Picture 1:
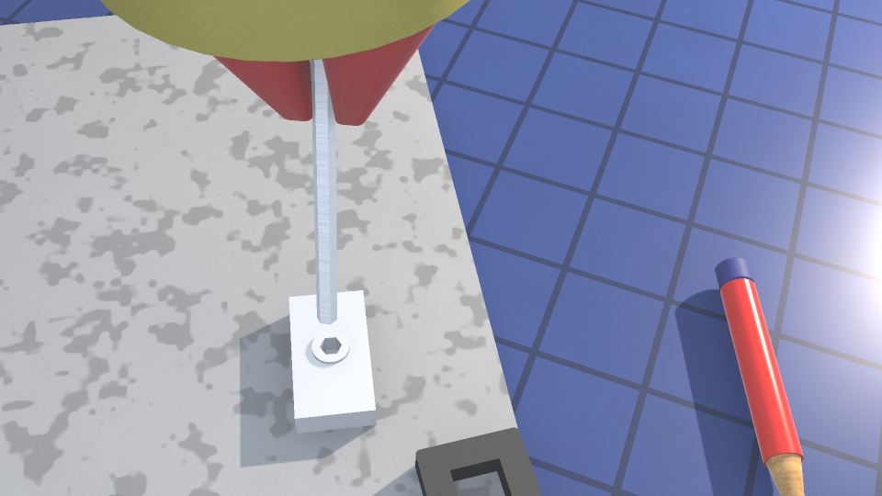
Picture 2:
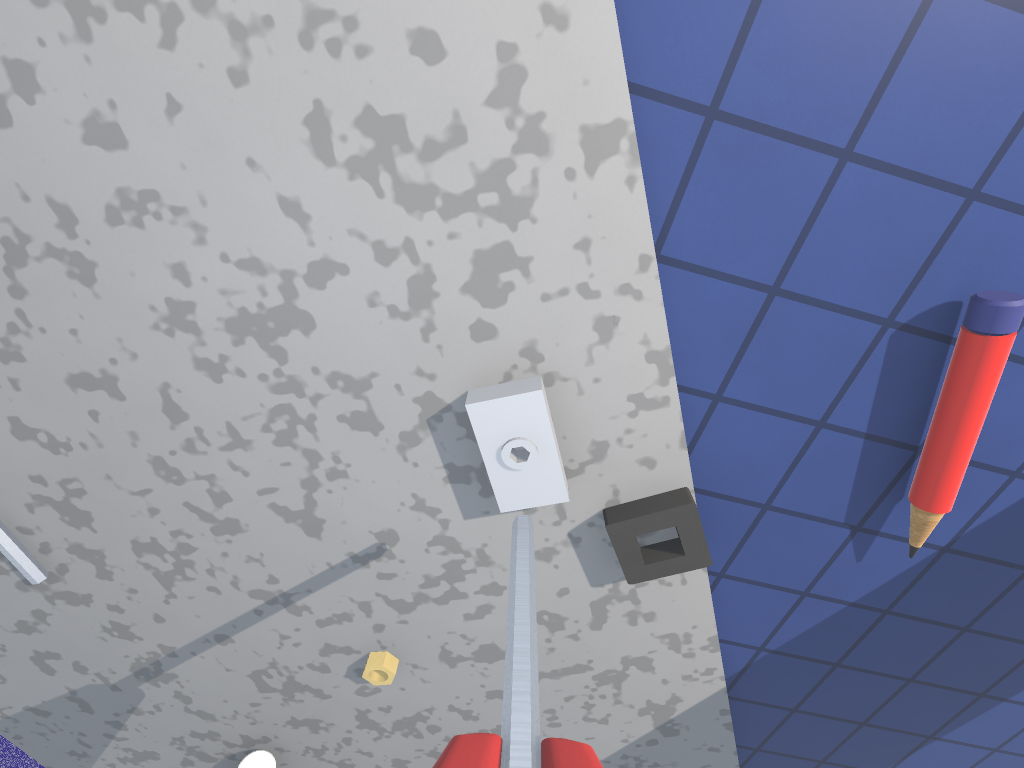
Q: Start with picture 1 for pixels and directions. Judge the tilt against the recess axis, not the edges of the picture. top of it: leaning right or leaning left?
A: right

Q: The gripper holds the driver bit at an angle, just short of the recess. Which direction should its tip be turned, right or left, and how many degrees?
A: Right, 4 degrees

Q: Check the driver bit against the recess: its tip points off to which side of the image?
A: Left

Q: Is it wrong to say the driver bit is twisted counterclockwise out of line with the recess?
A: Yes

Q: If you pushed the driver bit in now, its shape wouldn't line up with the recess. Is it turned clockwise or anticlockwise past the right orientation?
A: It's turned clockwise past it.

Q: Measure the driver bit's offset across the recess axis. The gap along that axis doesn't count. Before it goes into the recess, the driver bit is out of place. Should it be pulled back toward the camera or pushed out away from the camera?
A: Pushed out

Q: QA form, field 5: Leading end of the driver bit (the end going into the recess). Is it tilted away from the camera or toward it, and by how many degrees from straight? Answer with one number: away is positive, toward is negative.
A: -14°

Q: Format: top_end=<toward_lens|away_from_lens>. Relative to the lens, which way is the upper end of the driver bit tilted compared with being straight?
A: top_end=away_from_lens
